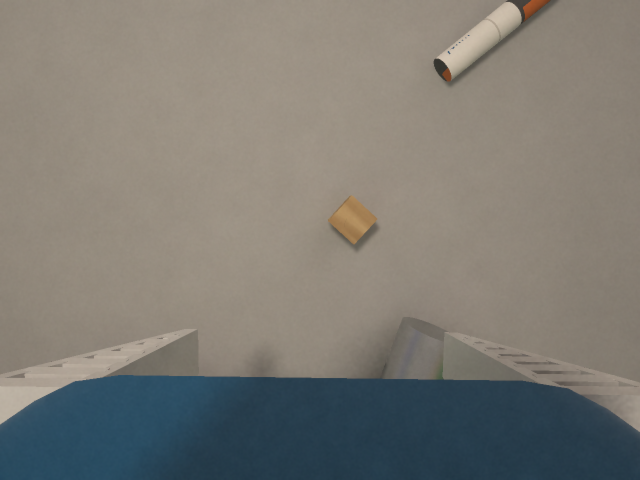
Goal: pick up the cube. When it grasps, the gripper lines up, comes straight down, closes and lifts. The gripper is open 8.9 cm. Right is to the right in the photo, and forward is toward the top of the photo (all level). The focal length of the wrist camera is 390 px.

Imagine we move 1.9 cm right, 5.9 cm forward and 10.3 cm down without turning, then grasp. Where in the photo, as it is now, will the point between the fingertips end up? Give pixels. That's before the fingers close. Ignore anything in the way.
(352, 195)

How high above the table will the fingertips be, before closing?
1.1 cm

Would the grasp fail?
Yes.
